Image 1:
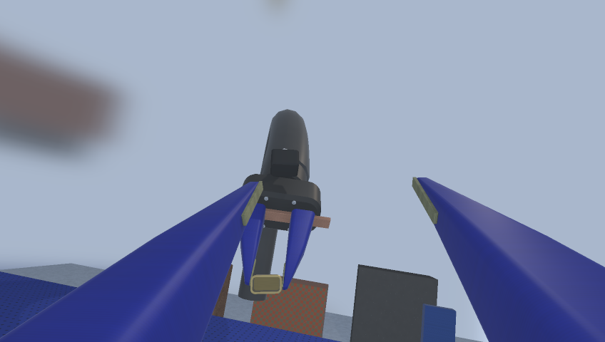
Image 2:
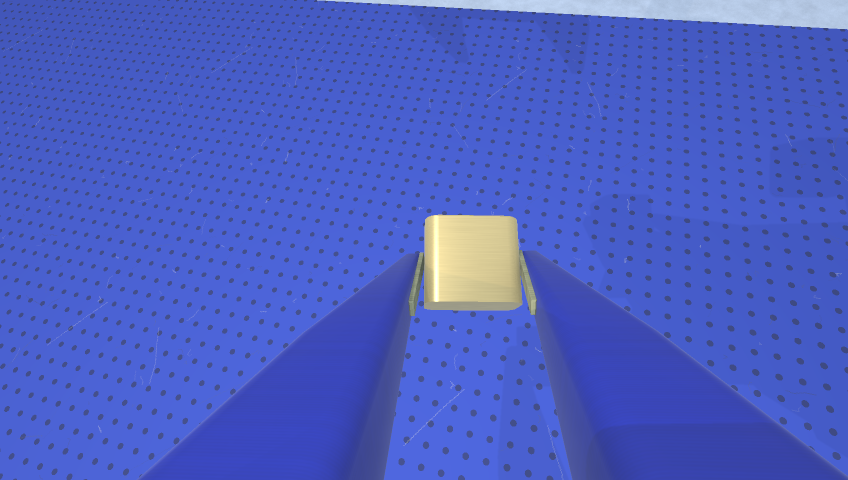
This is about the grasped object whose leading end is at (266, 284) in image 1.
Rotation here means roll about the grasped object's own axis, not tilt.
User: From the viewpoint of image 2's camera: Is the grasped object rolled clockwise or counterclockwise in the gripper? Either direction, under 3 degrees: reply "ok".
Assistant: clockwise
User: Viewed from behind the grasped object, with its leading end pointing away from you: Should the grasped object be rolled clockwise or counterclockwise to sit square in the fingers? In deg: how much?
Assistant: counterclockwise, 7.8 degrees
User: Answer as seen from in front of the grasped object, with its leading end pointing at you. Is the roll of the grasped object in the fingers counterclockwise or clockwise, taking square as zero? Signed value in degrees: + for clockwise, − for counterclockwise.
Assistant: -7.8
